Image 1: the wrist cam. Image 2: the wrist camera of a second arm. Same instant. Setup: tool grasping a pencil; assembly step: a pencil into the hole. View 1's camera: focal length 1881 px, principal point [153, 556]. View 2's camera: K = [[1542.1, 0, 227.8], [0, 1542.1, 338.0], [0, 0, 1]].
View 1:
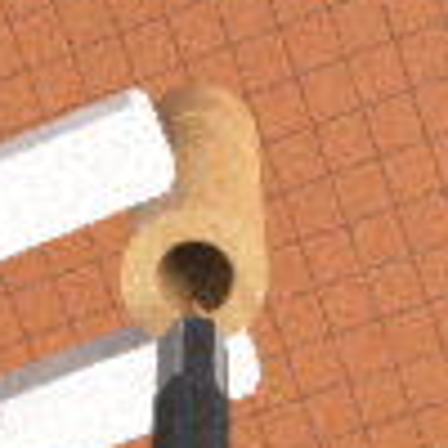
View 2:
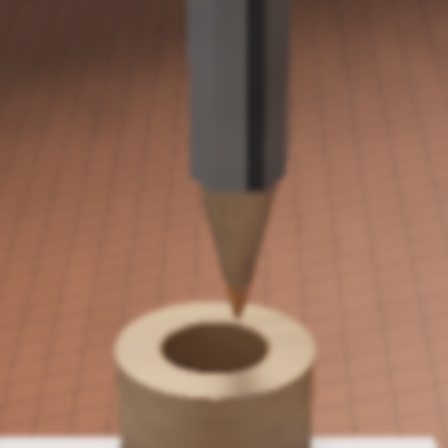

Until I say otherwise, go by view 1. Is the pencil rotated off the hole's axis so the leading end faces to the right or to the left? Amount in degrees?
0°
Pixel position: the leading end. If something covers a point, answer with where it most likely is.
[194, 305]
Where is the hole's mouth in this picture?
[194, 279]
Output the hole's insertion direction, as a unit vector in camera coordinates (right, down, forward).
[0.03, -0.46, 0.89]
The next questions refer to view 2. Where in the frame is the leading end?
[237, 317]
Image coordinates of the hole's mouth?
[215, 347]
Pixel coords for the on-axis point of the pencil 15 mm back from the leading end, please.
[238, 163]
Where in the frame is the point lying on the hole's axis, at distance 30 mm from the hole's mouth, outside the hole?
[213, 32]
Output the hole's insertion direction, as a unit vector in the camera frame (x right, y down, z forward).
[0.00, 0.88, 0.47]
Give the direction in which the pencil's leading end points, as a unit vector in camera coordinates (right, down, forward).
[0.00, 0.88, 0.47]
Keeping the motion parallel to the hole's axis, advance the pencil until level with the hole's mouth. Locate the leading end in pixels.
[237, 351]
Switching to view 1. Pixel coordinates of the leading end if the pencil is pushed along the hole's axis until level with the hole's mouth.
[194, 296]
